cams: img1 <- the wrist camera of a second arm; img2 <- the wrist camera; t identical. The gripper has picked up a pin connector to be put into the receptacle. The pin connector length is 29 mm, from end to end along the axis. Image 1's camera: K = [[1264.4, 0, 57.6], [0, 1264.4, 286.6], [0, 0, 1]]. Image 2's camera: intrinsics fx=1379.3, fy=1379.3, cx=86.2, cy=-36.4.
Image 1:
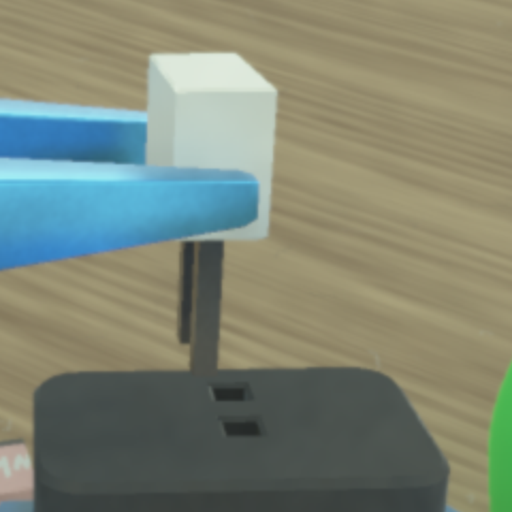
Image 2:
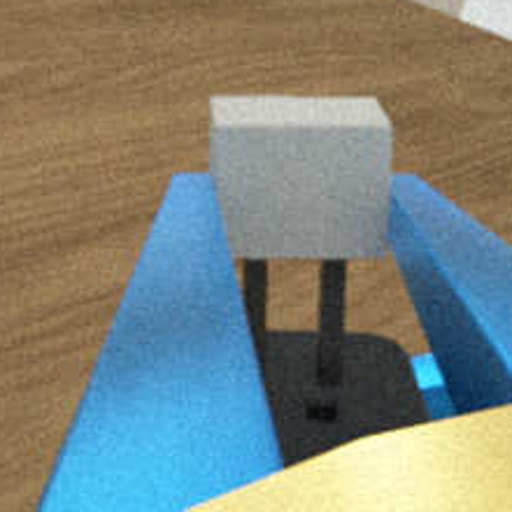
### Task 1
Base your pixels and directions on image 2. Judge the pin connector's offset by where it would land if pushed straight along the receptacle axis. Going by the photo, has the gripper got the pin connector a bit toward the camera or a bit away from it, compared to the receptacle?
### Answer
A bit toward the camera, 4.3 mm.
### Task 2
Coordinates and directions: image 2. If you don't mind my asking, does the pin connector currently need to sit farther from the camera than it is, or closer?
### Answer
farther
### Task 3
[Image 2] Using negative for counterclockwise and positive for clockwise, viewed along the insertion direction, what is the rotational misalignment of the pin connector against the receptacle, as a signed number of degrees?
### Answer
-3°
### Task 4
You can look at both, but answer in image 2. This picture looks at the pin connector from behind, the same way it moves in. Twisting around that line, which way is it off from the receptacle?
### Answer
Counterclockwise.
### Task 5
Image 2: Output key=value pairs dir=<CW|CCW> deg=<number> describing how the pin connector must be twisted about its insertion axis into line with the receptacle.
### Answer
dir=CW deg=3
